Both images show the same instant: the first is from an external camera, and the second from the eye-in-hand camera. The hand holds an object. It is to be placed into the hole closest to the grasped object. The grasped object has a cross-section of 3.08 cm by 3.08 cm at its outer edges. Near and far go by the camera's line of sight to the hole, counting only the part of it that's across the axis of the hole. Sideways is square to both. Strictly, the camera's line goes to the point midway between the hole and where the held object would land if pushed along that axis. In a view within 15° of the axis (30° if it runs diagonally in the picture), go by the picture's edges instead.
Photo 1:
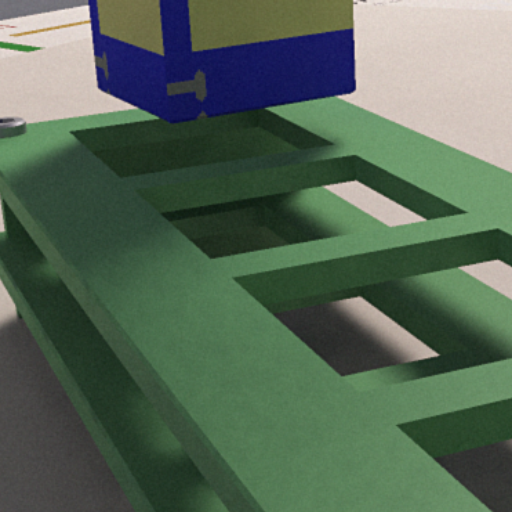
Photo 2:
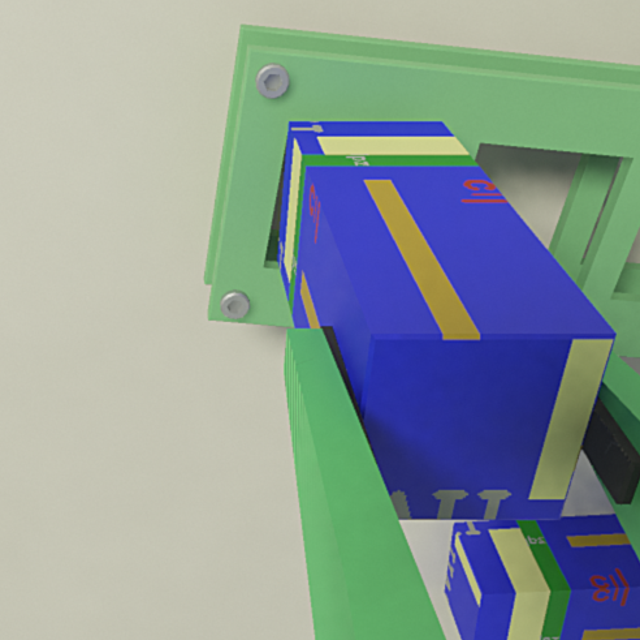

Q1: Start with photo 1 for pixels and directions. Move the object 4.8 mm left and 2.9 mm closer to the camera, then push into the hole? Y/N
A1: No. Twist the object 6° clockwise, as seen from its back end. Then make that move, and push it straight in.

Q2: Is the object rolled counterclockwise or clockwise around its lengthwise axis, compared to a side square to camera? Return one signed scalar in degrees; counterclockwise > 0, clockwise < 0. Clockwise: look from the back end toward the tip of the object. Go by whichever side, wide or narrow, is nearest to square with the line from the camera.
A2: 24
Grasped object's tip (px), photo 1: (222, 92)
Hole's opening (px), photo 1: (195, 137)
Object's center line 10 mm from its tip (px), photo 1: (218, 28)
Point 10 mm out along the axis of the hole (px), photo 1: (190, 74)
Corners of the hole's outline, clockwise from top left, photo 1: (68, 131), (257, 104), (335, 144), (120, 177)
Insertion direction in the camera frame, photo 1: [0.06, 0.93, 0.37]
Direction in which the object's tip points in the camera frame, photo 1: [0.06, 0.93, 0.37]
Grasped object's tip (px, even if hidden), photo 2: (356, 193)
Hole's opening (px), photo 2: (351, 206)
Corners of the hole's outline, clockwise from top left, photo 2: (289, 123), (446, 139), (407, 280), (263, 267)
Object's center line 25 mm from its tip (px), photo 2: (380, 244)
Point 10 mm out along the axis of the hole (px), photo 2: (359, 224)
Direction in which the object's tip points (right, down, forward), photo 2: [0.00, -0.53, 0.85]
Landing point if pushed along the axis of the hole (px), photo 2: (350, 181)
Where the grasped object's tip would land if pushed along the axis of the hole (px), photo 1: (225, 131)

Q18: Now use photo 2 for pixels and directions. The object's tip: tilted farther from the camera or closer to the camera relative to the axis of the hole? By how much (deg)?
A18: 0°

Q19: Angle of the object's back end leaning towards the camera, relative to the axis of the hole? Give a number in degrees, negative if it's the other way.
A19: 0
